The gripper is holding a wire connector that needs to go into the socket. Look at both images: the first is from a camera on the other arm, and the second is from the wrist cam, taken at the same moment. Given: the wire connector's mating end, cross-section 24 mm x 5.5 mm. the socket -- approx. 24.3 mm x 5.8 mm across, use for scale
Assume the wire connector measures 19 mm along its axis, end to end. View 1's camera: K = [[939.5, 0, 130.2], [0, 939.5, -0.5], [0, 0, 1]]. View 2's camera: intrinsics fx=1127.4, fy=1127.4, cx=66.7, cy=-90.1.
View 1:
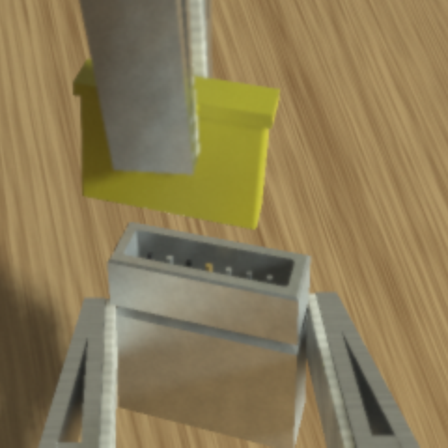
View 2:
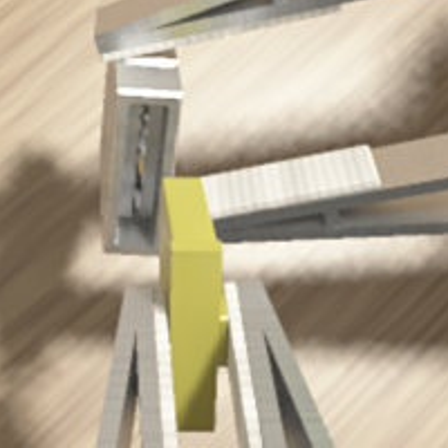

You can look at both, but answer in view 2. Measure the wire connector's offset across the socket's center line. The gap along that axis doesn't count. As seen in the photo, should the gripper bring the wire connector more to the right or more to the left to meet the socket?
It should bring it more to the left.
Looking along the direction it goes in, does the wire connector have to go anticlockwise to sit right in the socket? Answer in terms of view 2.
No
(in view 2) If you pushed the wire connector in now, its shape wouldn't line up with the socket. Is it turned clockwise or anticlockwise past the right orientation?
It's turned anticlockwise past it.
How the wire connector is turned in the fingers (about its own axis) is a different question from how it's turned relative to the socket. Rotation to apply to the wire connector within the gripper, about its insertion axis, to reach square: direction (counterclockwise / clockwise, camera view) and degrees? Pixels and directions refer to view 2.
counterclockwise, 3°
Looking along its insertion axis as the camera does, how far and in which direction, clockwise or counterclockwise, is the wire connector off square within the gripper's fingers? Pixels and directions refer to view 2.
It's 3° clockwise off square in the fingers.
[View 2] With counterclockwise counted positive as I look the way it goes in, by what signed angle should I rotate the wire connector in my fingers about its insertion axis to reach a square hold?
3°
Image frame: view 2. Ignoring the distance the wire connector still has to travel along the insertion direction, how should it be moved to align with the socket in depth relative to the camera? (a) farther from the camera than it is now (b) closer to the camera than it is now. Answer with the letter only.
b
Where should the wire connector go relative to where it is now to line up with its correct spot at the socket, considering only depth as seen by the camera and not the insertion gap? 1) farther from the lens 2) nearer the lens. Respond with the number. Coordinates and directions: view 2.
2
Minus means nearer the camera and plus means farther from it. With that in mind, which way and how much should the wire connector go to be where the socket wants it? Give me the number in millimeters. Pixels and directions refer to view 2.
-4.5 mm
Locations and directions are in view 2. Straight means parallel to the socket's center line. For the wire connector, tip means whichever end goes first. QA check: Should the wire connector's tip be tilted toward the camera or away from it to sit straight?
The tip should be tilted 4° toward the camera.
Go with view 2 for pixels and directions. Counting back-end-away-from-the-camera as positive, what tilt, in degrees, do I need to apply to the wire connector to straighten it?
4 degrees
